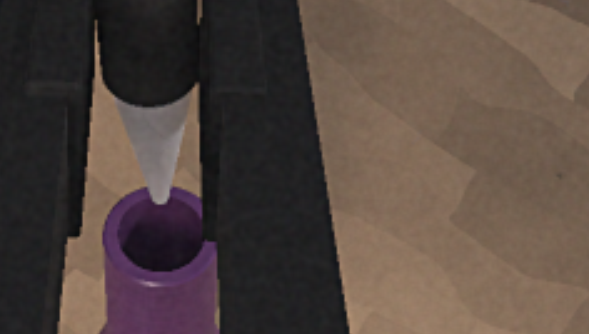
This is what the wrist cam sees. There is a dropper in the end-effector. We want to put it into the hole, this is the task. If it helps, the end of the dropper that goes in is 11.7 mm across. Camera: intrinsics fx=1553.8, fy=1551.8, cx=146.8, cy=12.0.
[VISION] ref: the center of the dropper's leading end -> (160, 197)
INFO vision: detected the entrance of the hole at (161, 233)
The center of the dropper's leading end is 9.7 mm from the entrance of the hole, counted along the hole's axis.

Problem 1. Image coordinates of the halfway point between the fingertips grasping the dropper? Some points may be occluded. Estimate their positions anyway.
(147, 12)
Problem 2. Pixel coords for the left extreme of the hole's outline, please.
(117, 233)
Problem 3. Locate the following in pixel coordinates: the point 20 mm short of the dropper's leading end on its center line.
(153, 104)
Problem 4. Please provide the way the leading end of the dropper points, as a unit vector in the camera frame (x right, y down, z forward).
[0.05, 0.70, 0.71]
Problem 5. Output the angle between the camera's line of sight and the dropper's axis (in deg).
38
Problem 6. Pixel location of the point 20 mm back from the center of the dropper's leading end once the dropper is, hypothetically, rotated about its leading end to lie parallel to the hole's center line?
(160, 116)
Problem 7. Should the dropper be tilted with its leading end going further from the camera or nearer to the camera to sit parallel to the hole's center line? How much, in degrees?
6 deg further
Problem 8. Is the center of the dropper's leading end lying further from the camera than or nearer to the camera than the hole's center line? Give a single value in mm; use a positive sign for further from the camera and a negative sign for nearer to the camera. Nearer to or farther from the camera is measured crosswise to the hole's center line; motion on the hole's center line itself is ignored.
0.1
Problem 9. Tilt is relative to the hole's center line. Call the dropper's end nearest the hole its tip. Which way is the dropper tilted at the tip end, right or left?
Right
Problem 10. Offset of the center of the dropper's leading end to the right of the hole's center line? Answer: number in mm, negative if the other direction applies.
-0.2
